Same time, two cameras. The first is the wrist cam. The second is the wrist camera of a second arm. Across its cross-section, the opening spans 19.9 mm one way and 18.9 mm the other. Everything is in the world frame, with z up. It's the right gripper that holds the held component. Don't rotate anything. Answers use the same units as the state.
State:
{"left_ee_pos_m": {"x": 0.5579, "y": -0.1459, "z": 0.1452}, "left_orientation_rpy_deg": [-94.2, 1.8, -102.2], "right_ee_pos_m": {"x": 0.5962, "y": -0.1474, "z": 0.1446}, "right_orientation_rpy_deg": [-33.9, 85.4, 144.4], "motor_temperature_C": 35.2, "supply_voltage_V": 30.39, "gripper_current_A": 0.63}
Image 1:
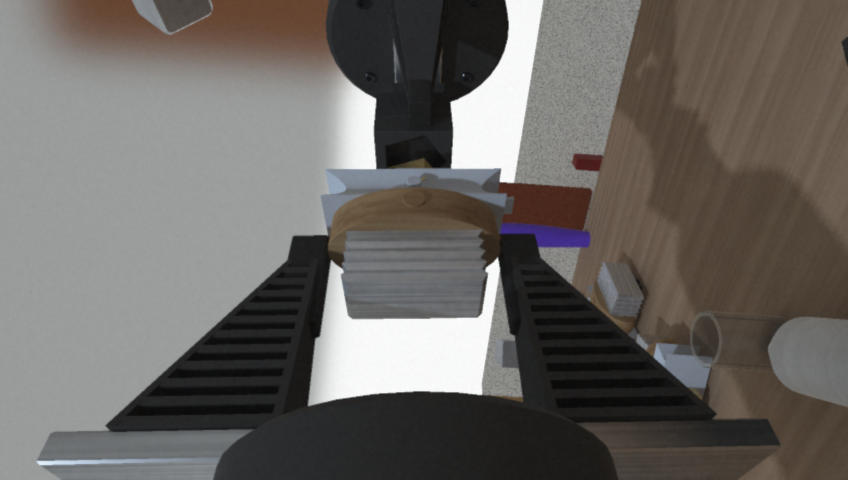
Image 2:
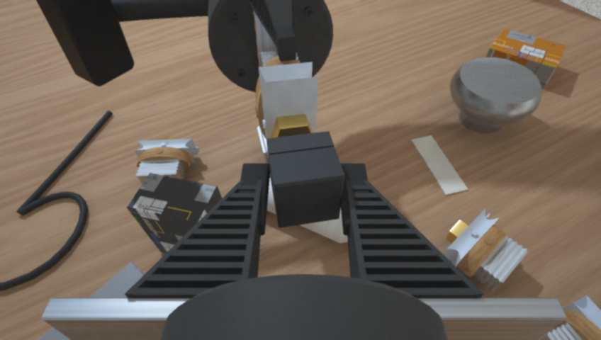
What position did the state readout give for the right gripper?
{"x": 0.5962, "y": -0.1474, "z": 0.1446}
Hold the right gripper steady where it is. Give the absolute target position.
{"x": 0.5962, "y": -0.1474, "z": 0.1446}
